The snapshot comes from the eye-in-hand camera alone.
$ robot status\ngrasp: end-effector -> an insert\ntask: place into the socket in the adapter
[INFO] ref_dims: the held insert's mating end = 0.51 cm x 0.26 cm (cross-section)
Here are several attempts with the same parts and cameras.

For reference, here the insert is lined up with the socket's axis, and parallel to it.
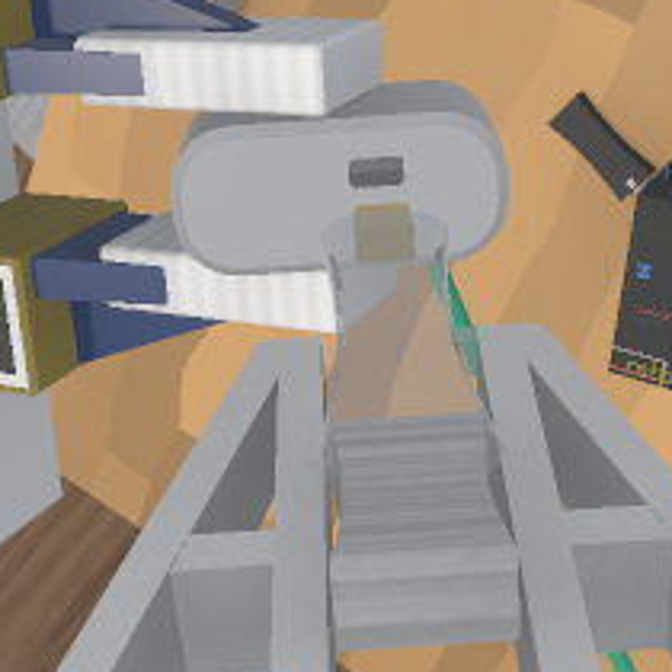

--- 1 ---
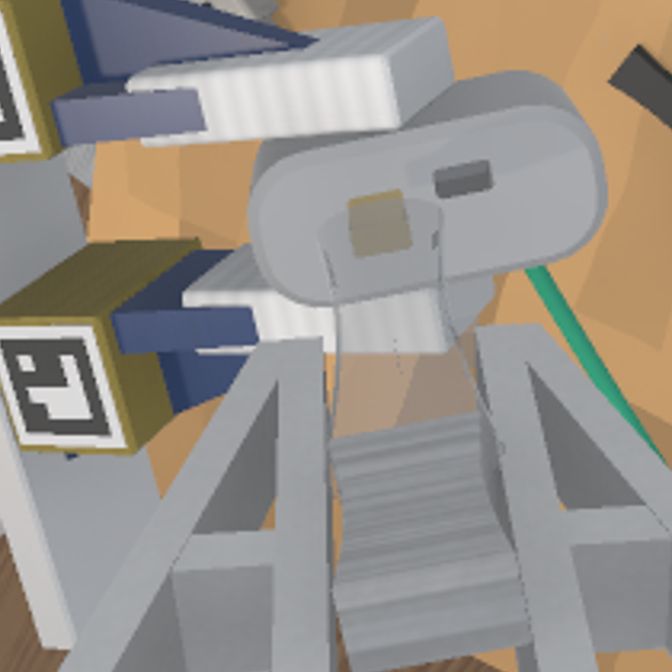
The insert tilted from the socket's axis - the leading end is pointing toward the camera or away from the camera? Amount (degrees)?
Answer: toward, 1 degree
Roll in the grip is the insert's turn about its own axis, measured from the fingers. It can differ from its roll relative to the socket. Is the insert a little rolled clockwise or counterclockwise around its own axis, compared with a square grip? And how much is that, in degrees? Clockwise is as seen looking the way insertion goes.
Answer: counterclockwise, 8 degrees

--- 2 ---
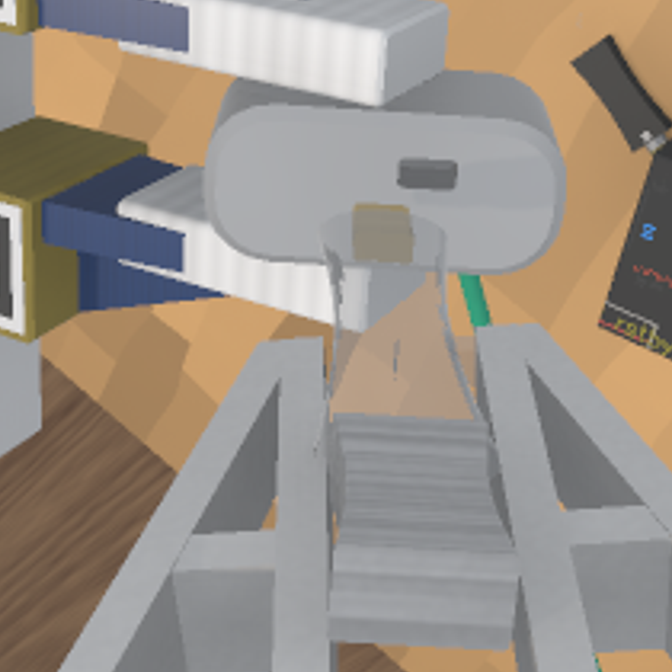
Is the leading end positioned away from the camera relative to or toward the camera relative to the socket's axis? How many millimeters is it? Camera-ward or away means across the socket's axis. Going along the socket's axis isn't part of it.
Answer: away, 2.0 mm
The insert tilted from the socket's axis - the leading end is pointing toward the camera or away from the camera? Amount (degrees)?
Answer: away, 5 degrees
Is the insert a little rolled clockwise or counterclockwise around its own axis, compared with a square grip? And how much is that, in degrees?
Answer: clockwise, 8 degrees

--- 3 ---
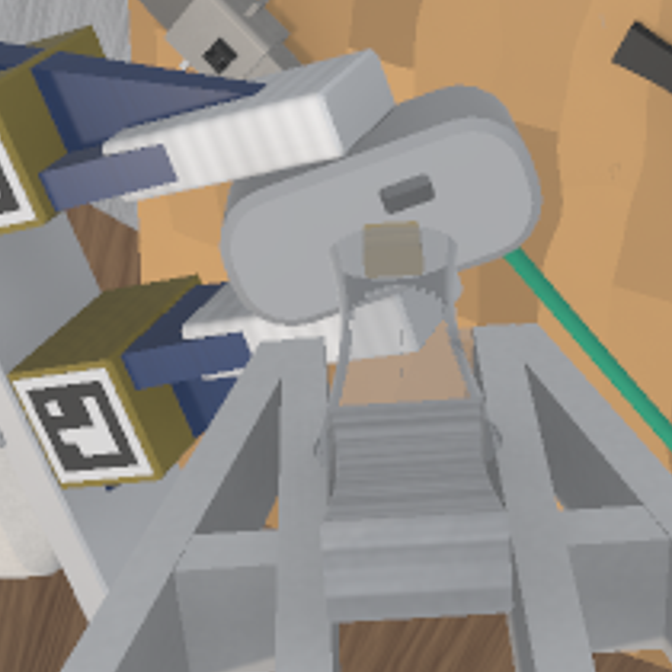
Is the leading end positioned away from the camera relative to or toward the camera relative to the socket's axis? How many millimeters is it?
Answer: toward, 2.3 mm
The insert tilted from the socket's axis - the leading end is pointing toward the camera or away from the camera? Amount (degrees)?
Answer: away, 4 degrees
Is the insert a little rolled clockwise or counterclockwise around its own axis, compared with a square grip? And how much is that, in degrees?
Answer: 0 degrees

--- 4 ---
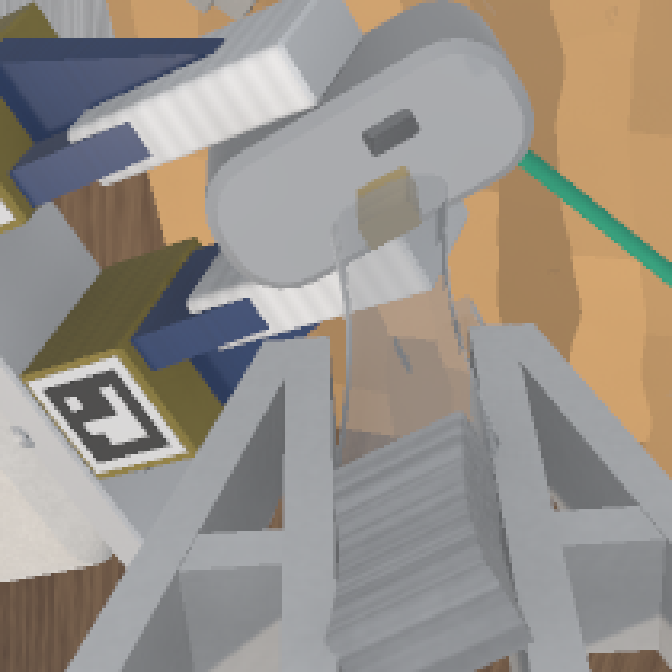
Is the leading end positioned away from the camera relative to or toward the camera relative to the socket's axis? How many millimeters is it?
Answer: away, 0.5 mm
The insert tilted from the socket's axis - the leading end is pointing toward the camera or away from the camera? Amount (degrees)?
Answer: away, 1 degree
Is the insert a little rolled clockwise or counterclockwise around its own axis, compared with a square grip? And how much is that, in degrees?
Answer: counterclockwise, 25 degrees

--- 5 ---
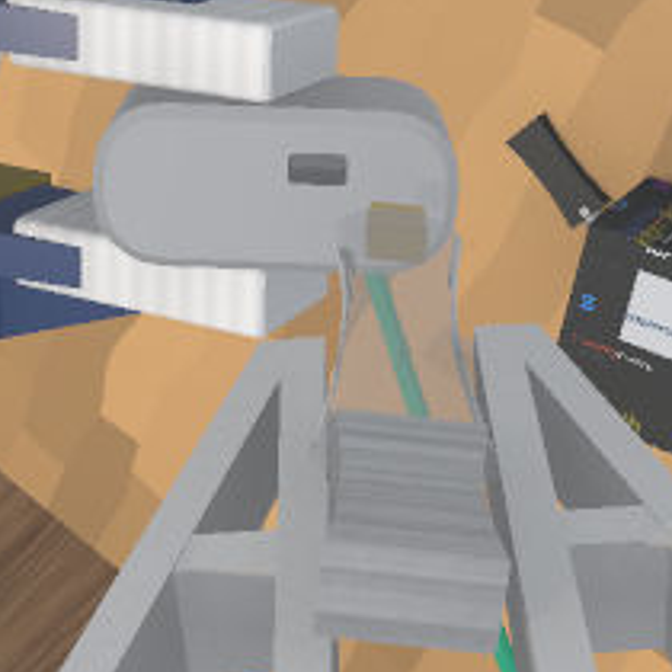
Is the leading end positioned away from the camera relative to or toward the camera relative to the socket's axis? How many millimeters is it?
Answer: away, 3.8 mm
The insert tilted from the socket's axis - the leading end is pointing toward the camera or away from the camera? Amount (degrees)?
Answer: 0 degrees
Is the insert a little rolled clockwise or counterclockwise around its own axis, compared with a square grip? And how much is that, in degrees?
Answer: clockwise, 10 degrees

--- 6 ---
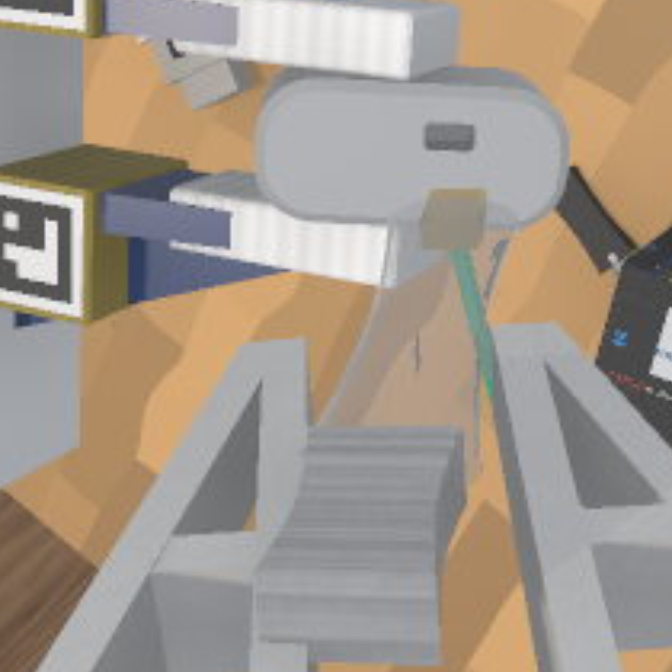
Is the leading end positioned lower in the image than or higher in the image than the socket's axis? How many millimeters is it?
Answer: lower, 0.6 mm
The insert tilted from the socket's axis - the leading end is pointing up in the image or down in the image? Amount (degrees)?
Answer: up, 6 degrees
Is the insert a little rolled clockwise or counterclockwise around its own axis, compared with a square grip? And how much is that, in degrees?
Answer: 0 degrees
